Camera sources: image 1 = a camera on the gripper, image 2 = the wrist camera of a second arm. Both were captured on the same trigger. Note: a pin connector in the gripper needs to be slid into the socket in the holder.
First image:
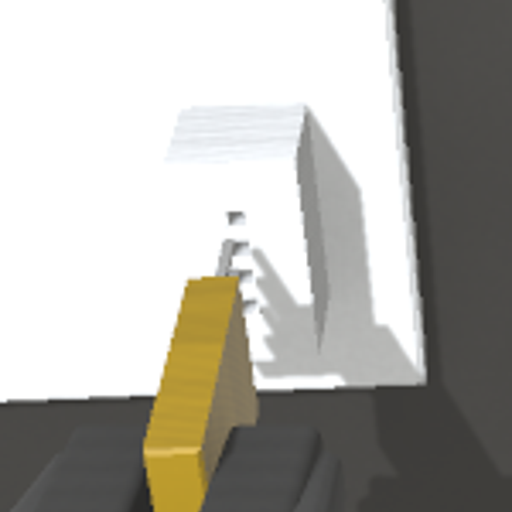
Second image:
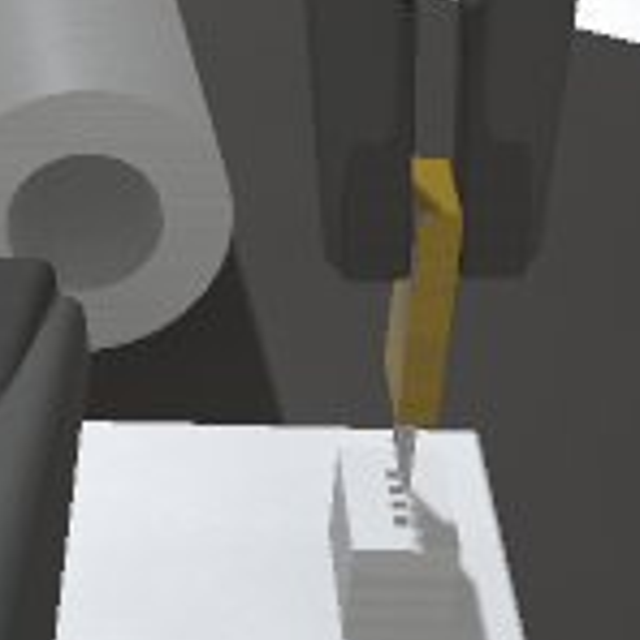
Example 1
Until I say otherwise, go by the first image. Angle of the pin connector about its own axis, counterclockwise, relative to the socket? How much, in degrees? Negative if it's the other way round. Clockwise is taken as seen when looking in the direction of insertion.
0
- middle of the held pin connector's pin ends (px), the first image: (236, 287)
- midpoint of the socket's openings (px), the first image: (243, 264)
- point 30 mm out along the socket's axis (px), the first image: (187, 506)
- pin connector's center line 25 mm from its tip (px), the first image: (191, 490)
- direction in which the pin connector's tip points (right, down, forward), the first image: [-0.08, -0.54, 0.84]
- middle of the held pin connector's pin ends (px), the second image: (400, 465)
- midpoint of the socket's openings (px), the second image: (398, 497)
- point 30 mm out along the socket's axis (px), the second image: (432, 204)
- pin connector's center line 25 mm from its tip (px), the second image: (431, 220)
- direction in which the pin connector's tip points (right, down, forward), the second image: [-0.14, 0.90, 0.41]
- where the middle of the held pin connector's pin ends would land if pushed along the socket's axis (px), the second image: (396, 497)
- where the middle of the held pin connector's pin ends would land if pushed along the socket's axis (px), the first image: (241, 264)
